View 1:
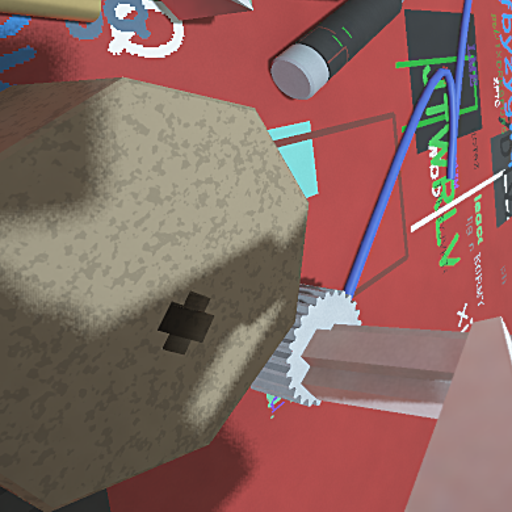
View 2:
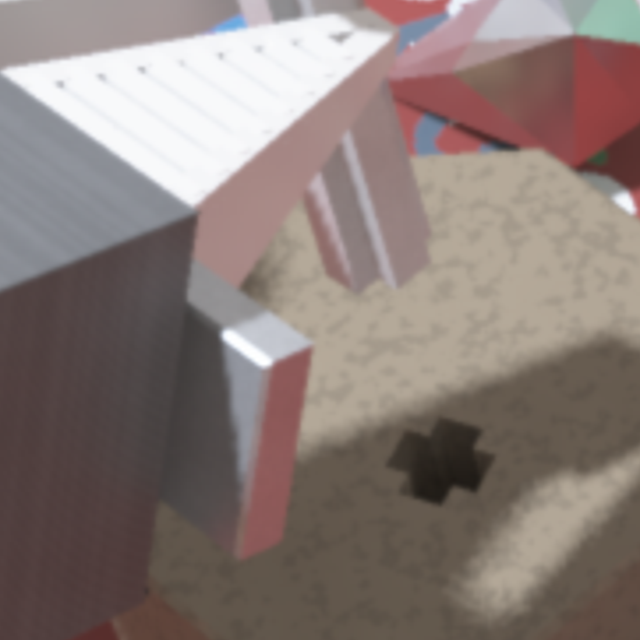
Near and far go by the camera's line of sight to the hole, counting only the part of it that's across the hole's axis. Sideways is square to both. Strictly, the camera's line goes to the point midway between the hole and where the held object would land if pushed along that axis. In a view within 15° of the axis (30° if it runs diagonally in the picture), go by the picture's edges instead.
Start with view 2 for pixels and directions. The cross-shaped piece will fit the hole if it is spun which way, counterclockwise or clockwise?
counterclockwise
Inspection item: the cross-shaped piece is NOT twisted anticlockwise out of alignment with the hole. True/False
True
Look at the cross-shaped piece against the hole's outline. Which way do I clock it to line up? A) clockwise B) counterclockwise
B
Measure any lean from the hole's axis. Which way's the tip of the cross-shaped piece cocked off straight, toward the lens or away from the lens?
Toward
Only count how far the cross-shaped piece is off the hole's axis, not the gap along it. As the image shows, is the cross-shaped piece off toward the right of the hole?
No
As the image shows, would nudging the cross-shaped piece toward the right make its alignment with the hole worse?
No
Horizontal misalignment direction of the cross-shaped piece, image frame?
left
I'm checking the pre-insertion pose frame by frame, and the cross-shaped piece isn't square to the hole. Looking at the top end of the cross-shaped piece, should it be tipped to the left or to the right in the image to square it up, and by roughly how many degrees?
To the right, about 2.1°
